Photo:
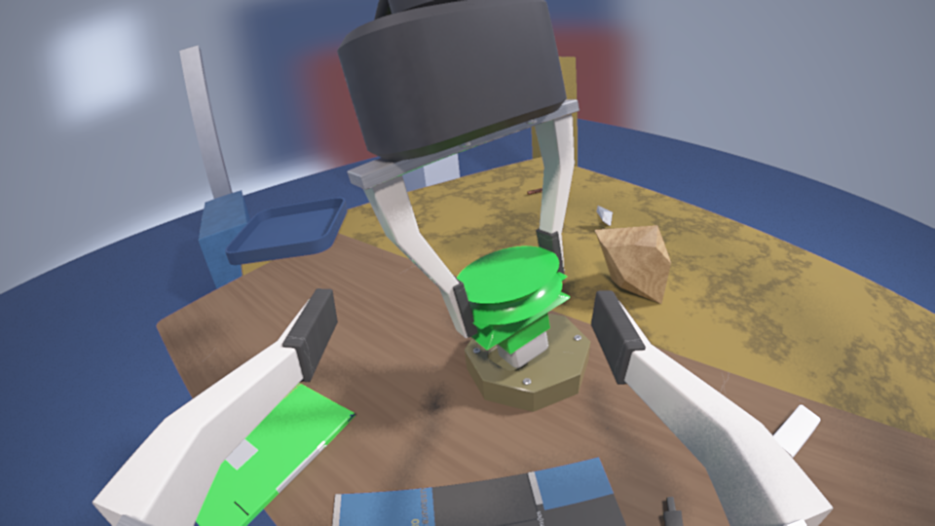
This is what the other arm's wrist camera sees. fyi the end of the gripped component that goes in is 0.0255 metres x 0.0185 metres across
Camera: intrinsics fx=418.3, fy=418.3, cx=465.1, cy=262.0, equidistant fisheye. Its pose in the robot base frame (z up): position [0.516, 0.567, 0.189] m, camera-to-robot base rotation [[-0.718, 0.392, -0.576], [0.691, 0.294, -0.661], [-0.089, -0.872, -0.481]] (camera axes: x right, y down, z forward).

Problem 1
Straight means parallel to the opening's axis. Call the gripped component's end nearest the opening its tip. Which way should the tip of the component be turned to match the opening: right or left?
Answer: Left

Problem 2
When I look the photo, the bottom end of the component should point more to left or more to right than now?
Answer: left

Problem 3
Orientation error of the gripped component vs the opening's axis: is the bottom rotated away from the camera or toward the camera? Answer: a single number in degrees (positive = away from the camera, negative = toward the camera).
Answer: 0

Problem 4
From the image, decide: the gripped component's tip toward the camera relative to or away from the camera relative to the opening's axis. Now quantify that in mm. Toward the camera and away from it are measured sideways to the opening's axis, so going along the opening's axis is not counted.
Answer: Toward, 10 mm

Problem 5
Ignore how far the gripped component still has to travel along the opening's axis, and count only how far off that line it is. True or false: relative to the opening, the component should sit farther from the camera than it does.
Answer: True

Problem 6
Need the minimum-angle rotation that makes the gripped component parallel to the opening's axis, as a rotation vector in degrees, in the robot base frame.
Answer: [-6, -6, 0]

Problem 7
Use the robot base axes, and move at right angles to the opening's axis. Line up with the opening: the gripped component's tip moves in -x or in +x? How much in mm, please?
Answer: -x, 4 mm

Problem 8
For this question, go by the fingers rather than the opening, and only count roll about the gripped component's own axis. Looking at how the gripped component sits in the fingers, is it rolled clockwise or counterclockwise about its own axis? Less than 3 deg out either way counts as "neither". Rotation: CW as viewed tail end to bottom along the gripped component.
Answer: neither

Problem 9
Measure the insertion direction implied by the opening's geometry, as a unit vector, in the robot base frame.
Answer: [0.00, 0.00, -1.00]

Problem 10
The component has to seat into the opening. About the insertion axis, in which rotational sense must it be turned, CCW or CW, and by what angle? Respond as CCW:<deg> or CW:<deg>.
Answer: CCW:11

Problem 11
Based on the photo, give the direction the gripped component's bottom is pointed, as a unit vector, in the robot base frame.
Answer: [-0.10, 0.11, -0.99]

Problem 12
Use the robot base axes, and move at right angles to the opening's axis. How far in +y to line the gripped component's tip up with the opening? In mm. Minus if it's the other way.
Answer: -11

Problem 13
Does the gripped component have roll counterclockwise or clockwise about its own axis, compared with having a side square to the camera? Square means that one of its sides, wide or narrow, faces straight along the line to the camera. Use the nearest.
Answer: Counterclockwise
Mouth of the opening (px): (513, 351)
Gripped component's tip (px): (523, 351)
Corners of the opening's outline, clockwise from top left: (484, 355), (516, 332), (542, 347), (511, 372)
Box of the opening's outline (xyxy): [484, 332, 542, 372]
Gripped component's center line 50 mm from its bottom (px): (508, 279)
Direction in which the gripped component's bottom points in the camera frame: [0.24, 0.86, 0.46]
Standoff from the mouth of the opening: 9 mm
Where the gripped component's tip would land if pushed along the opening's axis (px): (523, 362)
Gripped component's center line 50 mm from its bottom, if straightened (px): (522, 278)
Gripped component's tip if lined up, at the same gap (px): (513, 340)
